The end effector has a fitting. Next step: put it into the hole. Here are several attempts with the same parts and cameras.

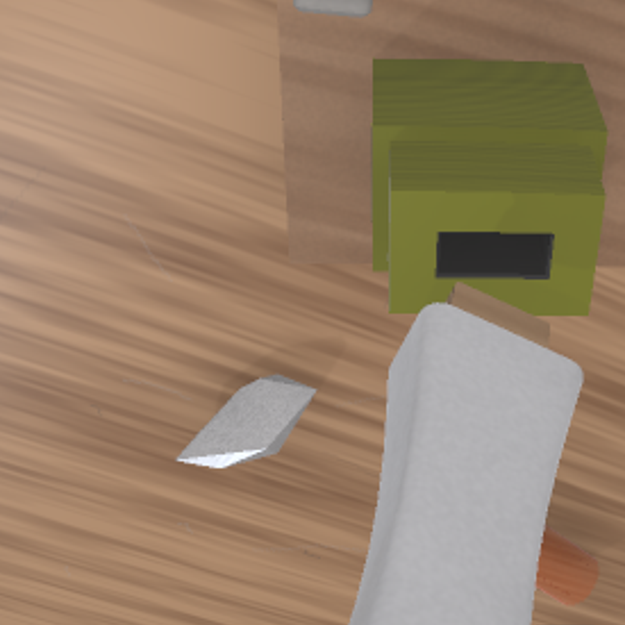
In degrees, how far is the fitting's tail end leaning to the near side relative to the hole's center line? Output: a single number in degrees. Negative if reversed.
3
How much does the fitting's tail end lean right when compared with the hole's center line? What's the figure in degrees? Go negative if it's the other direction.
-10
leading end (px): [495, 316]
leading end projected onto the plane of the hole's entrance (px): [490, 283]
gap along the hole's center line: 0.65 cm

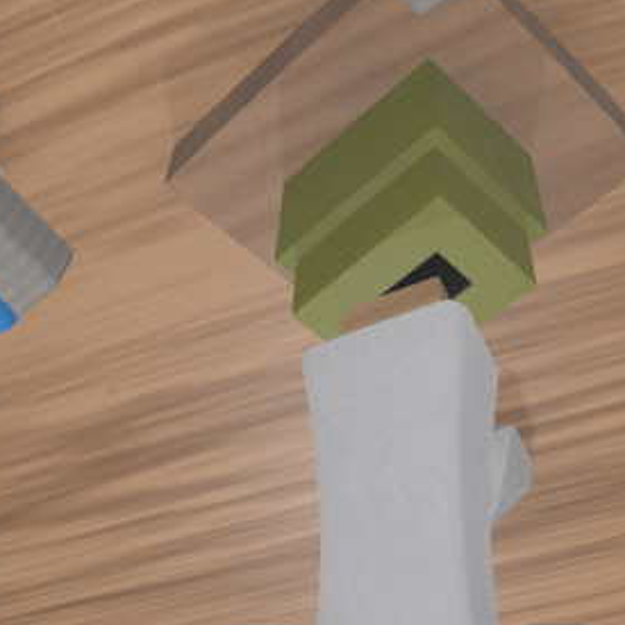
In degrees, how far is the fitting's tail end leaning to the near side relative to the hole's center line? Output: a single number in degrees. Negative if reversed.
0
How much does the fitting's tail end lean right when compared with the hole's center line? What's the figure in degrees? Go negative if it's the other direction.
0
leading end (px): [399, 307]
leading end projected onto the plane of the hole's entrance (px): [398, 275]
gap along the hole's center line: 0.63 cm

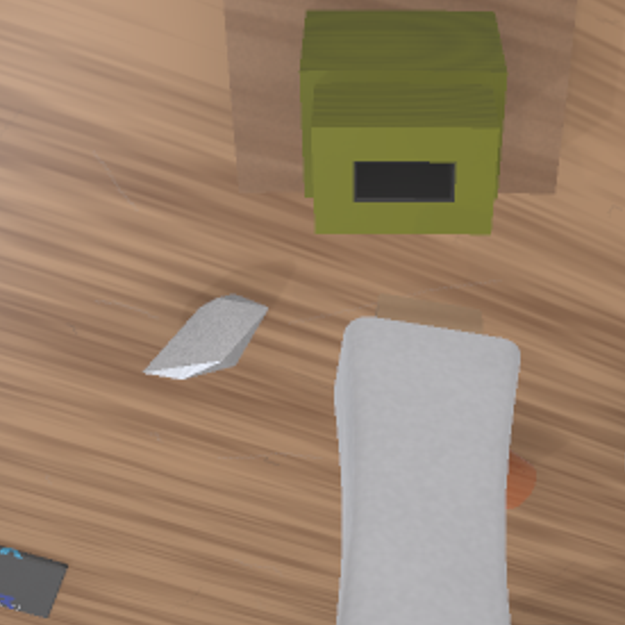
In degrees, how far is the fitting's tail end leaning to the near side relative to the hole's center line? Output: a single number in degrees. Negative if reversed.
5
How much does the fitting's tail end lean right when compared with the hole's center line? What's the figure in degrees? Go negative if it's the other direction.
-2
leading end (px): [426, 317]
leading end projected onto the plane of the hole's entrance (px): [419, 181]
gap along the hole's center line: 2.81 cm

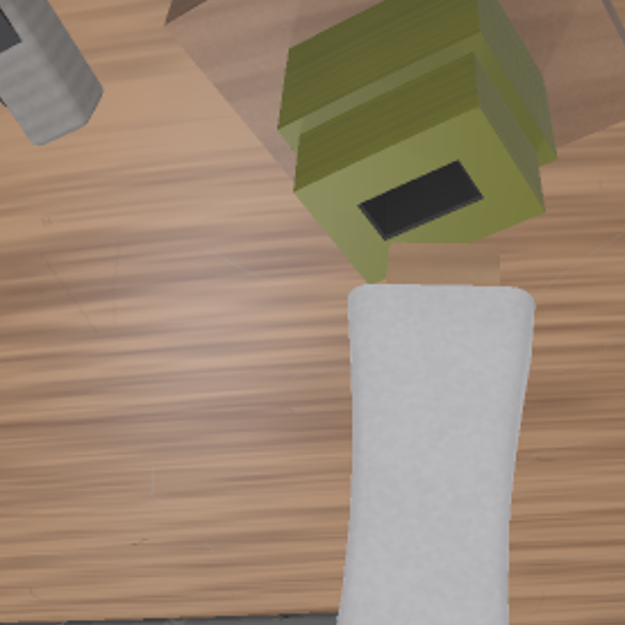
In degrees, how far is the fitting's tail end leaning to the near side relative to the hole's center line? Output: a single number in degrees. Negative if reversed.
-2
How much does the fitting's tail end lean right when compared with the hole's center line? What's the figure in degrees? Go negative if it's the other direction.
-4
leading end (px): [444, 258]
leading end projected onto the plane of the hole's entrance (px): [442, 194]
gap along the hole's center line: 1.15 cm

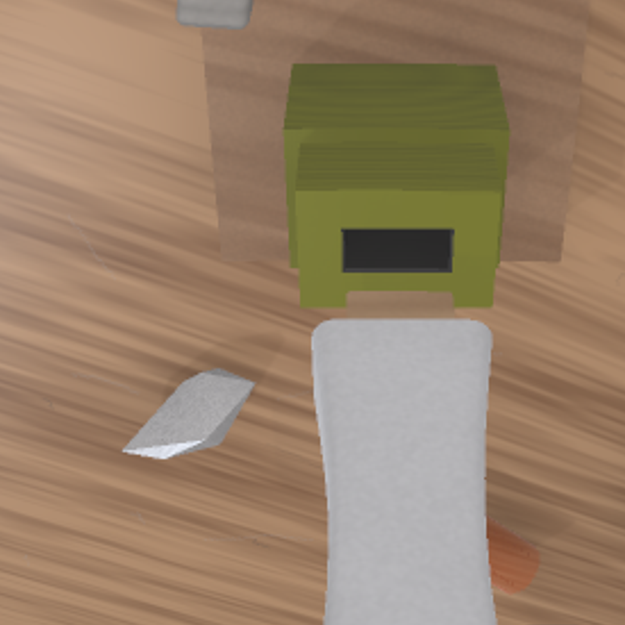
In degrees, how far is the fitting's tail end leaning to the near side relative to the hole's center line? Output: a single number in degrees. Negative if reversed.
0
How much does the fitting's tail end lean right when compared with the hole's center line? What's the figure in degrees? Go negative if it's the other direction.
0
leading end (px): [399, 307]
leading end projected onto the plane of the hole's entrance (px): [397, 250]
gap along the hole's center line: 1.16 cm

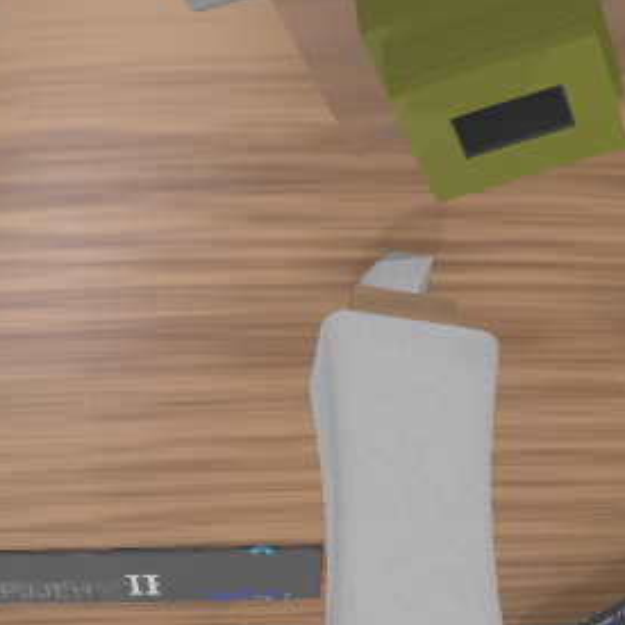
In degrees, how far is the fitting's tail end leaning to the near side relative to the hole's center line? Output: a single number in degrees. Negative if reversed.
10
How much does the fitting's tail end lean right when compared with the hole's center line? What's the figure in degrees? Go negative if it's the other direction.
-2
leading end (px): [400, 307]
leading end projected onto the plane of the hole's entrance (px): [390, 217]
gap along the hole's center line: 1.52 cm

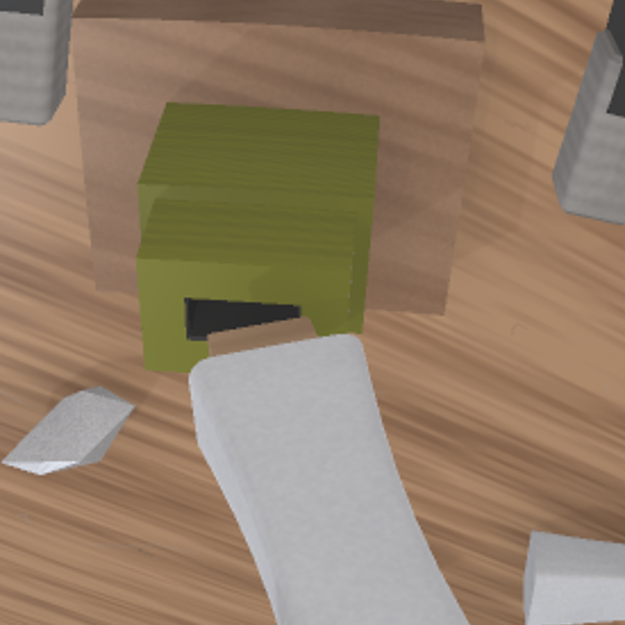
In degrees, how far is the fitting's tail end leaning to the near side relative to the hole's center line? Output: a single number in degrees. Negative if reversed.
11
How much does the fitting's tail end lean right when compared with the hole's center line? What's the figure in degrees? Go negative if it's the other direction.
16
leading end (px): [259, 341]
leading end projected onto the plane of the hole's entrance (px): [261, 325]
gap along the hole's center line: 0.29 cm

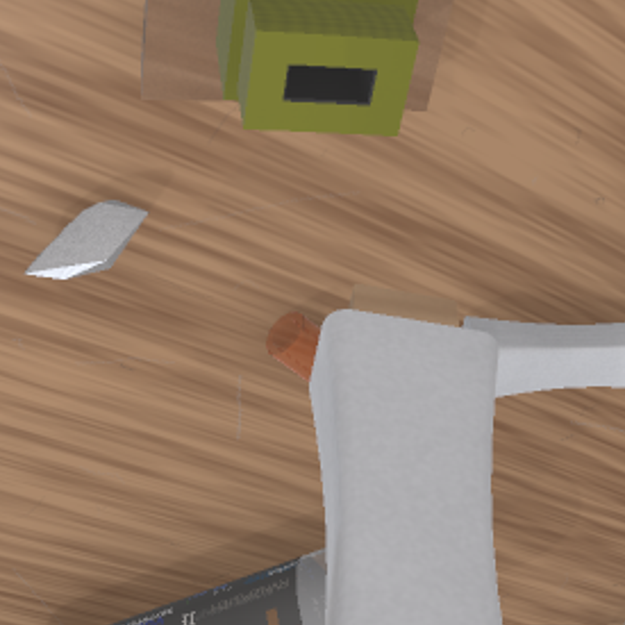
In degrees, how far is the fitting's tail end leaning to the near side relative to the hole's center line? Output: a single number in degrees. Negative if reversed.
8
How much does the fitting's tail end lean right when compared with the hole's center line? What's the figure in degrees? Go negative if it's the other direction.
-8
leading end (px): [400, 307]
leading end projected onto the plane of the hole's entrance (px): [333, 69]
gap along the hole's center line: 5.37 cm
